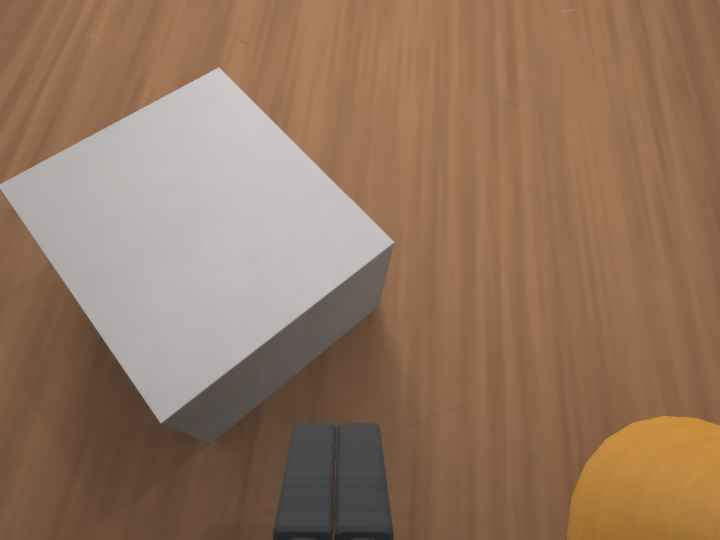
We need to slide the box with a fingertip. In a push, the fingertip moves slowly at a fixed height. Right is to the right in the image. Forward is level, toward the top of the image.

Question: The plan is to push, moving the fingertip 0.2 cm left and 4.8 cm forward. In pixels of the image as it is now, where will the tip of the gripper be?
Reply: (329, 263)

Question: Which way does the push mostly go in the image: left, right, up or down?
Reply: up

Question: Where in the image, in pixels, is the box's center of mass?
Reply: (215, 253)

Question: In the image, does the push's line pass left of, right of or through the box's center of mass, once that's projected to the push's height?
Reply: Right of it

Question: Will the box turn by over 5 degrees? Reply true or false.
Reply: true

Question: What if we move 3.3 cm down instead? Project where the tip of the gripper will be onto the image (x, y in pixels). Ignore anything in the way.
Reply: (335, 482)
